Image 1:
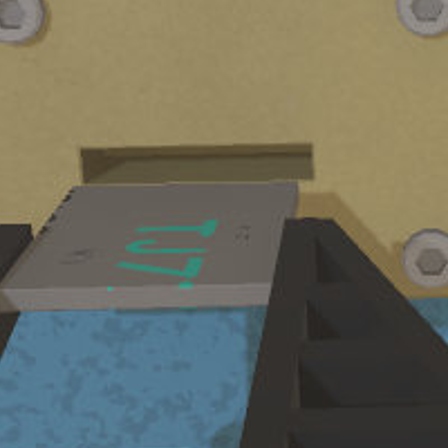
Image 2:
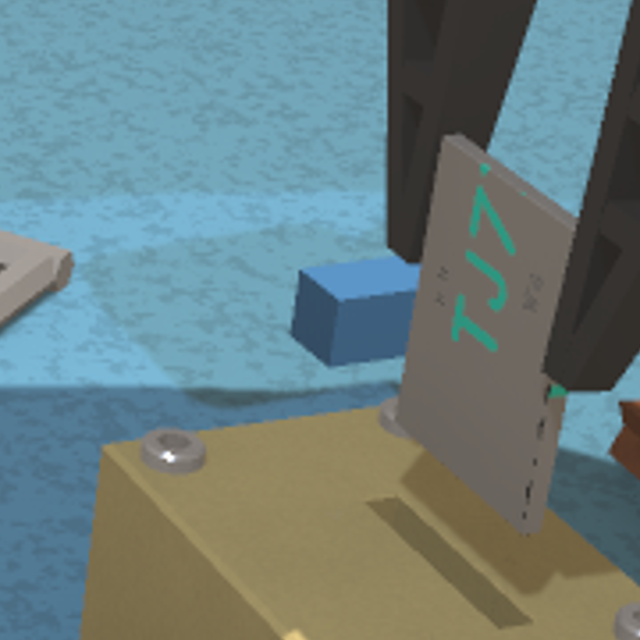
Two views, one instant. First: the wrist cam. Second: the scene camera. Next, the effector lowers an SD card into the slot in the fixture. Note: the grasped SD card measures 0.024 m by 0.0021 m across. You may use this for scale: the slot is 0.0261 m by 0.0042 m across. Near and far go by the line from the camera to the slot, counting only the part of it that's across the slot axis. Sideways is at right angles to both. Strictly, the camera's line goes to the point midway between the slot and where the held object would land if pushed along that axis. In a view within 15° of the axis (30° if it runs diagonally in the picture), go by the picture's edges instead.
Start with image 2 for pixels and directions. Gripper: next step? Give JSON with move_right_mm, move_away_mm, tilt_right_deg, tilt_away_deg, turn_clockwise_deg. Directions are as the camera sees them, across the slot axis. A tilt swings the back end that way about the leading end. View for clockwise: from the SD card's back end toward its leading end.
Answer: {"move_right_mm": -0.3, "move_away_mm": -0.3, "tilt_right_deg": 0, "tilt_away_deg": 0, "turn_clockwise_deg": 0}
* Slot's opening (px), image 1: [197, 165]
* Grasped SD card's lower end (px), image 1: [187, 192]
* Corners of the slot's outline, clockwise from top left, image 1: [79, 149], [311, 144], [313, 180], [83, 185]
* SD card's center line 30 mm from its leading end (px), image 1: [139, 290]
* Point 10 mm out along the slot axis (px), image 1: [185, 190]
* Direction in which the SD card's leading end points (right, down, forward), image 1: [-0.03, -0.32, 0.95]
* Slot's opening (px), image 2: [447, 558]
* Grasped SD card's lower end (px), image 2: [465, 476]
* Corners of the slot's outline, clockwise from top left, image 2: [363, 499], [398, 493], [535, 620], [499, 627]
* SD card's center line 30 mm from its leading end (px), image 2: [515, 201]
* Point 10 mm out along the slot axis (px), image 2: [462, 471]
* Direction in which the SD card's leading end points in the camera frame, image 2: [-0.10, 0.89, 0.45]
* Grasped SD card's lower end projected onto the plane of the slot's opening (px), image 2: [450, 557]
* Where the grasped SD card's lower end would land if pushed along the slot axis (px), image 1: [198, 169]

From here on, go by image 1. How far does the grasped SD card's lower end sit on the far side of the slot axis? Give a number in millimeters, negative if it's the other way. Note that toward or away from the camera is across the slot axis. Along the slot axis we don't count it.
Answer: 0

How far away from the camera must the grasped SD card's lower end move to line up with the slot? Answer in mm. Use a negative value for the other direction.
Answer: 0
